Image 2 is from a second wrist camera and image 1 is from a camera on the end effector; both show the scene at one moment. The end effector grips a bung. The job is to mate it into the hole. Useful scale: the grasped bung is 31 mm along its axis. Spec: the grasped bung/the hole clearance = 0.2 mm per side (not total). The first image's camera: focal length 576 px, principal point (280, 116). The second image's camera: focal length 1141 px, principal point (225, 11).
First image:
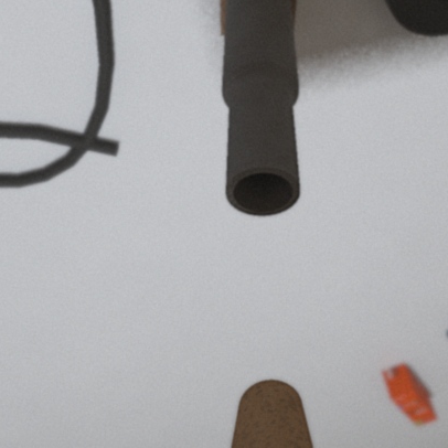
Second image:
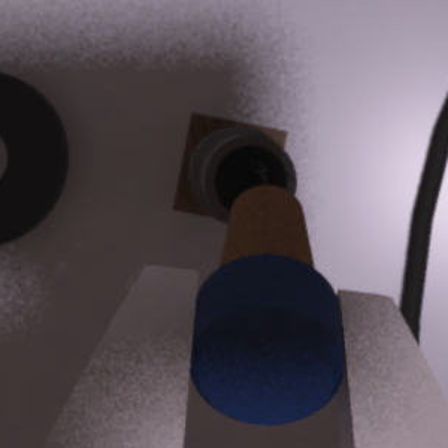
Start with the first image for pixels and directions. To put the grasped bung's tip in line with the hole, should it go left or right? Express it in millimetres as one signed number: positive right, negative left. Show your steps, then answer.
Tip at (270, 408), hole at (263, 192)
Gap along the axis ≈ 46.7 mm
Pushed straight in, it lands at (264, 183)
Its miss has a component of 1.5 px right
Scale that way ≈ 4.57 px/mm
Offset = 1.5 / 4.57 = 0.3 mm
So: -0.3

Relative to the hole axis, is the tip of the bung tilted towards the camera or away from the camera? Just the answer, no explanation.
away

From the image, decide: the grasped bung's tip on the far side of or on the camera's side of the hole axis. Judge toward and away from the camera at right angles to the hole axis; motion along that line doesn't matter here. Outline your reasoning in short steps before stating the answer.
Tip at (270, 408), hole at (263, 192)
Gap along the axis ≈ 46.7 mm
Pushed straight in, it lands at (264, 183)
Its miss has a component of 9.3 px towards the camera
Scale that way ≈ 3.01 px/mm
Offset = 9.3 / 3.01 = 3.1 mm
So: camera's side
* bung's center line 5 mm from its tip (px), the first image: (271, 431)
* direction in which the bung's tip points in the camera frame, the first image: [-0.04, -0.18, 0.98]
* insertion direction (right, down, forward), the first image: [-0.04, -0.67, 0.74]
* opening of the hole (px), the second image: (250, 181)
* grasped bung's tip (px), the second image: (267, 216)
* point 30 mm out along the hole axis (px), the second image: (263, 189)
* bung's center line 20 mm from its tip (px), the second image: (266, 311)
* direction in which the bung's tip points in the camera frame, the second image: [0.04, -0.43, 0.90]
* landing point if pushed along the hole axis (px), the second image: (246, 198)

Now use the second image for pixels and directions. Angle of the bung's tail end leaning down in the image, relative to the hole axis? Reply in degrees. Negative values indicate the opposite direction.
32

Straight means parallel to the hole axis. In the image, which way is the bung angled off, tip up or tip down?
Tip up
